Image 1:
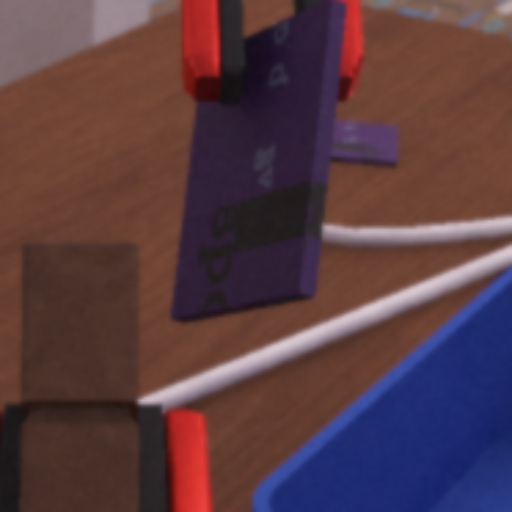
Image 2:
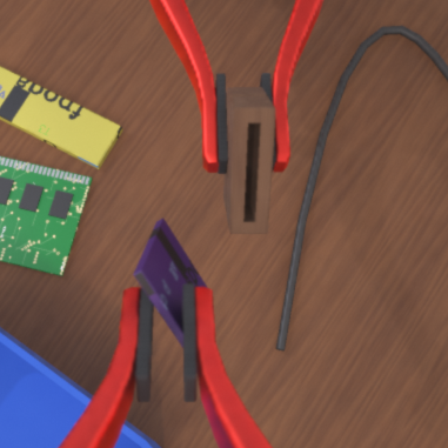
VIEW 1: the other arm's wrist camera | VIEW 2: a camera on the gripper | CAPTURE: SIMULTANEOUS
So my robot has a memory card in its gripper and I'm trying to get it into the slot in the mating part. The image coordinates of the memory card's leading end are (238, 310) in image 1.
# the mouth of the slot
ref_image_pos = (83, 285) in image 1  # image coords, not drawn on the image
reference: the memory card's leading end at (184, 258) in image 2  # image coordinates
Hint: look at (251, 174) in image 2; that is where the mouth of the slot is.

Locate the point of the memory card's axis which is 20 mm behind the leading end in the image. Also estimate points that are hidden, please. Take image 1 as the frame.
(258, 133)
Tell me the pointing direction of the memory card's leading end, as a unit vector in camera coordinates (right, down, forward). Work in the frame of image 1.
[-0.12, 0.98, -0.13]
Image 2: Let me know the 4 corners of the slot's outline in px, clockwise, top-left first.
(247, 122), (260, 122), (255, 222), (243, 222)
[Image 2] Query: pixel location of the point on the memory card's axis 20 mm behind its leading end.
(174, 292)
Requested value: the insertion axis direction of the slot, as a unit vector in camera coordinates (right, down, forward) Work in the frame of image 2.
[0.00, -0.47, 0.88]
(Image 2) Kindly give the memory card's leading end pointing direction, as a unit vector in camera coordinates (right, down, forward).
[0.13, -0.46, 0.88]
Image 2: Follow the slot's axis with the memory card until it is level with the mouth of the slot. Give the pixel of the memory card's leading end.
(184, 254)
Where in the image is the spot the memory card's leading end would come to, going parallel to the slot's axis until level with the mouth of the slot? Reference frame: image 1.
(238, 332)
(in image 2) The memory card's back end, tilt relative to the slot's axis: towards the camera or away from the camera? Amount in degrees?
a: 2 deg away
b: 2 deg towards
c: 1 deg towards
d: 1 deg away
b
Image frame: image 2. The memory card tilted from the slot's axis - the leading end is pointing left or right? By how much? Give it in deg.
7 deg right
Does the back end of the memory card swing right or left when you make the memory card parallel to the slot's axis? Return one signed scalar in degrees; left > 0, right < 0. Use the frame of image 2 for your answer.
-7
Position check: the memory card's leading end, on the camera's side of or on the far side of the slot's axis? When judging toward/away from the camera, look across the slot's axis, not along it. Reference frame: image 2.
Far side
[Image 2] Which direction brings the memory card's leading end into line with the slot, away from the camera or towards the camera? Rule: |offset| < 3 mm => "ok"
Towards
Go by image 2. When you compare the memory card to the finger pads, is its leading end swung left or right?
Right
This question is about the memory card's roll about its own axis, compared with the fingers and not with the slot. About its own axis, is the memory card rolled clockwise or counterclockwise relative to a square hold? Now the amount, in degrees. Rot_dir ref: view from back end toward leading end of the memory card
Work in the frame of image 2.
31 deg counterclockwise
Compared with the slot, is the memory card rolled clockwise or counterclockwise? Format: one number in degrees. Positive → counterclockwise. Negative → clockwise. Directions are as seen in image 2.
31
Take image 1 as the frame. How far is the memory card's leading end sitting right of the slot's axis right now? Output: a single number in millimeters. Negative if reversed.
15.6
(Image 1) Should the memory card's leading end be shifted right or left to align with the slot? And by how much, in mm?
15.6 mm left
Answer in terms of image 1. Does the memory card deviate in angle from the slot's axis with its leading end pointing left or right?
Left
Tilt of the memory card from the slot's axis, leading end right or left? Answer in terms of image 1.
Left
